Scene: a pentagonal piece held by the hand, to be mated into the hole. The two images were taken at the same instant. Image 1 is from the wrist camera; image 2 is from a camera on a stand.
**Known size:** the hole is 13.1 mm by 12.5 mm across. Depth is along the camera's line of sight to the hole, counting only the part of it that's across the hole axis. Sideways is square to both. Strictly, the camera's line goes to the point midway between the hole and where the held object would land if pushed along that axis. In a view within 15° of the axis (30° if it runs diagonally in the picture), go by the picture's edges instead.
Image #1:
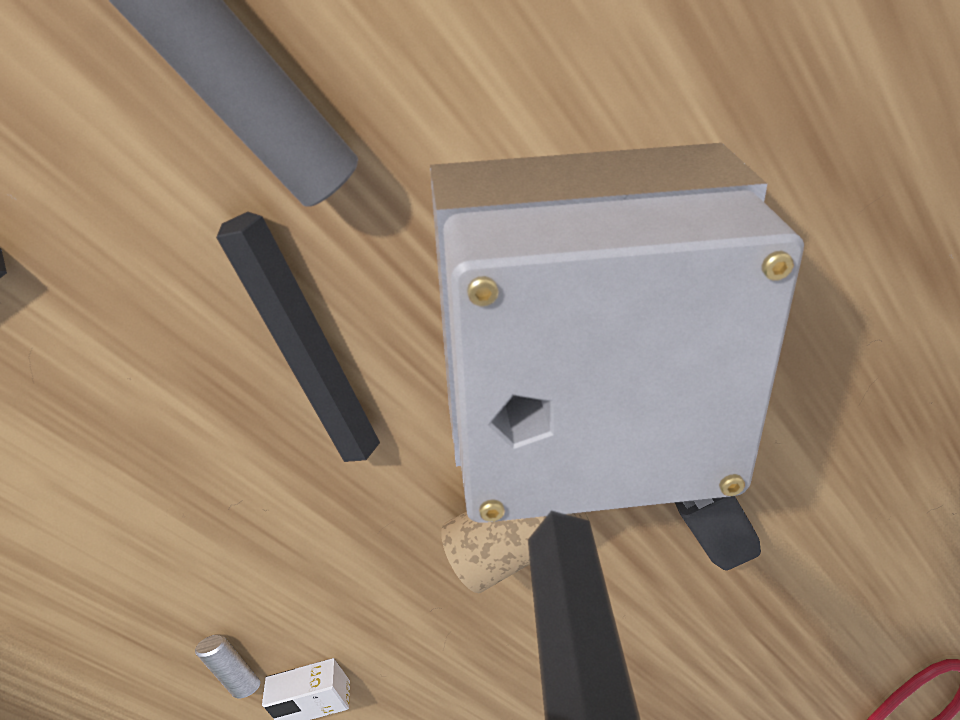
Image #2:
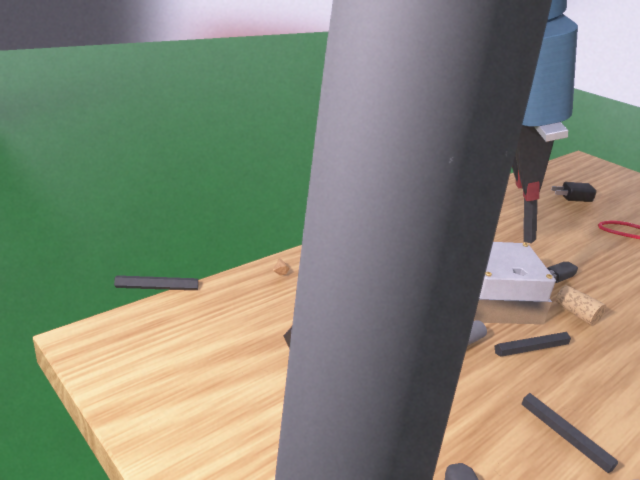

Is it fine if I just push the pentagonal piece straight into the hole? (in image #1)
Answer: Not yet. Swing the pentagonal piece's tail end 2° right and 18° farther from the camera, pivoting on its leading end. Move the pentagonal piece 1.4 mm left and 0.7 mm closer to the camera. Then guide it straight in.
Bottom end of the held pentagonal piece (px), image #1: (561, 538)
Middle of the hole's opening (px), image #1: (524, 421)
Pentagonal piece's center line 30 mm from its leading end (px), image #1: (582, 653)
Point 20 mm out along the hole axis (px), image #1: (540, 488)
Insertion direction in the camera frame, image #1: [-0.11, -0.57, 0.82]
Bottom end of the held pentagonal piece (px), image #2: (529, 239)
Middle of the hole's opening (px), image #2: (519, 271)
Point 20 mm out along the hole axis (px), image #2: (525, 252)
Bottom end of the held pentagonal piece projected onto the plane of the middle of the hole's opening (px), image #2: (519, 270)
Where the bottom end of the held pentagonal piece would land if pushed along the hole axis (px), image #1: (531, 422)
